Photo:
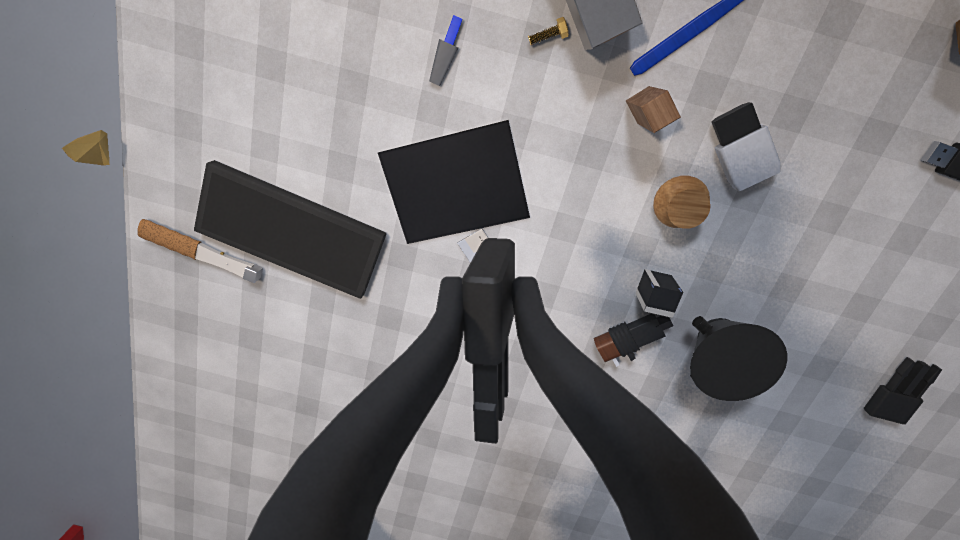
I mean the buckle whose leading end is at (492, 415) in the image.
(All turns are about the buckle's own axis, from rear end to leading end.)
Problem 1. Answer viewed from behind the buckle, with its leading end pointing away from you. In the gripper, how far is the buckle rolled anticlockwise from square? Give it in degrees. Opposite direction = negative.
-11.2

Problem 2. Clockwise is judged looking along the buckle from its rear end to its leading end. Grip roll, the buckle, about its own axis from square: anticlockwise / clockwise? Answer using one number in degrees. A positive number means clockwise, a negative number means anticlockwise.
11.2

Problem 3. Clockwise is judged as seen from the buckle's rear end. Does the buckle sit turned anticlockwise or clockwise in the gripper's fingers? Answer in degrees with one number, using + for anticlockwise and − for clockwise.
-11.2
